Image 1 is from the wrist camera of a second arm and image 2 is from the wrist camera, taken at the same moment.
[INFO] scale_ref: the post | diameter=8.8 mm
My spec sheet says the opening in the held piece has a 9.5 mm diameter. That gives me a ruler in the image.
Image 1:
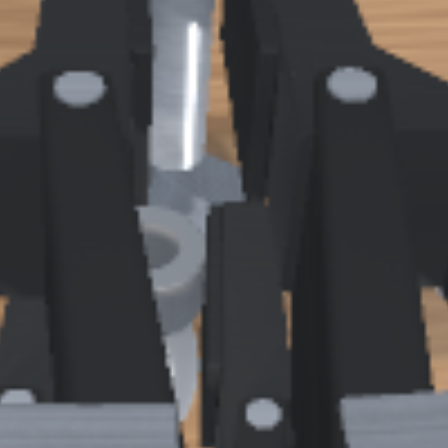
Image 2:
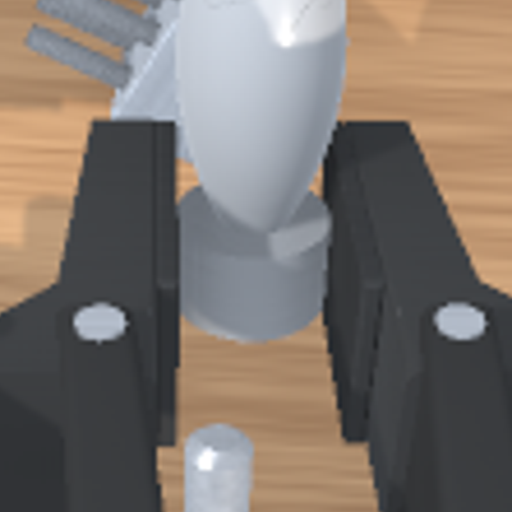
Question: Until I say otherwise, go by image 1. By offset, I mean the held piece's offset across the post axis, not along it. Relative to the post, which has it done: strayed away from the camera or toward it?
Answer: away
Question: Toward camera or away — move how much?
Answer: 2.0 mm toward the camera.
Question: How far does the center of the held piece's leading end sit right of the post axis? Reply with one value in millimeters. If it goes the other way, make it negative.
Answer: -2.8
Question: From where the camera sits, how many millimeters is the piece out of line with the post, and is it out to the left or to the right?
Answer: 2.8 mm, to the left
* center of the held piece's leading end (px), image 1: (149, 246)
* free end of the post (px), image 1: (172, 158)
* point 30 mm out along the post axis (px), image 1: (165, 295)
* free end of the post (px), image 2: (219, 437)
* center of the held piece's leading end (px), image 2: (248, 296)
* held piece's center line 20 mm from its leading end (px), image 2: (256, 151)
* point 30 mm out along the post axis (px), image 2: (228, 242)
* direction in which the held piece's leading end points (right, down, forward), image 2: [-0.01, 0.88, 0.48]
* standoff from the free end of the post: 20.8 mm
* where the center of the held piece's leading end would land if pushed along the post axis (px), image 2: (241, 427)
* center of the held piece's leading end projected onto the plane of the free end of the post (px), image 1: (153, 147)
